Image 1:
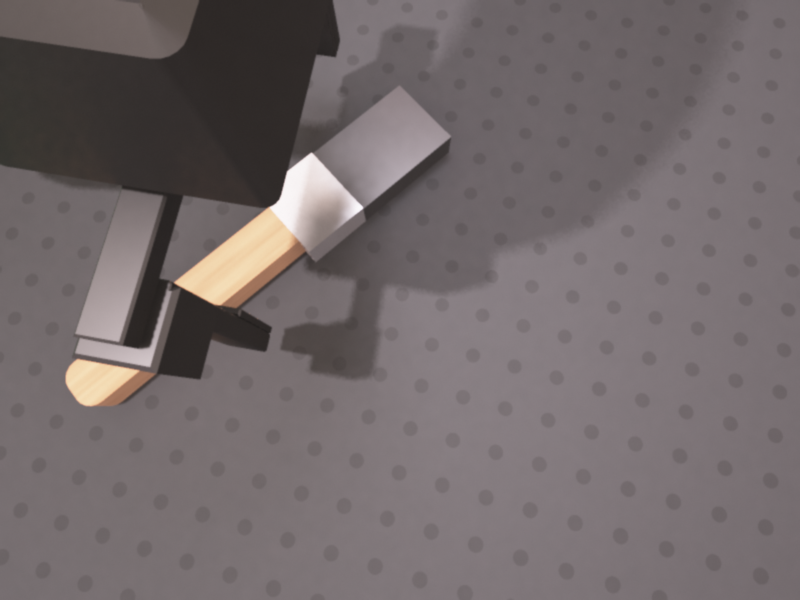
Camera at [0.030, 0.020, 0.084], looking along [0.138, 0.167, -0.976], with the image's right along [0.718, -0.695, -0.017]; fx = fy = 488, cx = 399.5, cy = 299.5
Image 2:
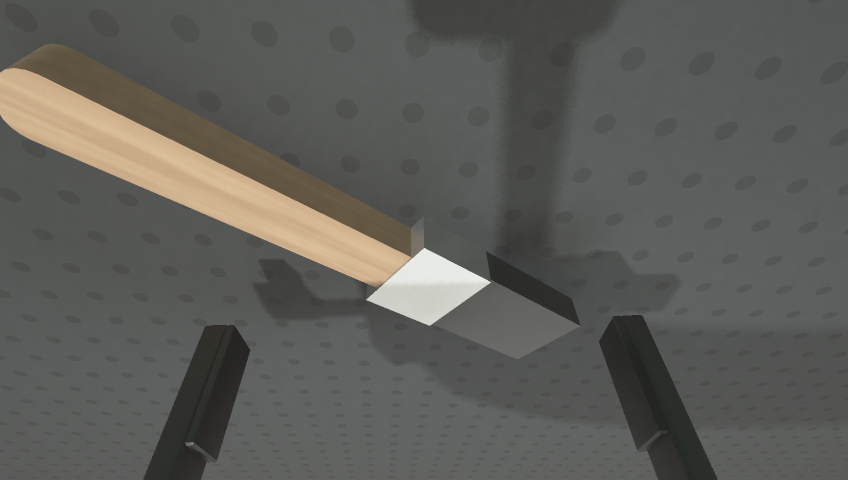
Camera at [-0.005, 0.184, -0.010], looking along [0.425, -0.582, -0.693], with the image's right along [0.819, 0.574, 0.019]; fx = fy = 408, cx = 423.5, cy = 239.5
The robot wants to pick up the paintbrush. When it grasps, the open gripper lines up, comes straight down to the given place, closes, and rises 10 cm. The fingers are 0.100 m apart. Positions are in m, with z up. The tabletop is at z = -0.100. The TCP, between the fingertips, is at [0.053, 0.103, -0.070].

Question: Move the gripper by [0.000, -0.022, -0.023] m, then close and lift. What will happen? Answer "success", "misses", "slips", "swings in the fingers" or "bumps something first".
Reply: bumps something first
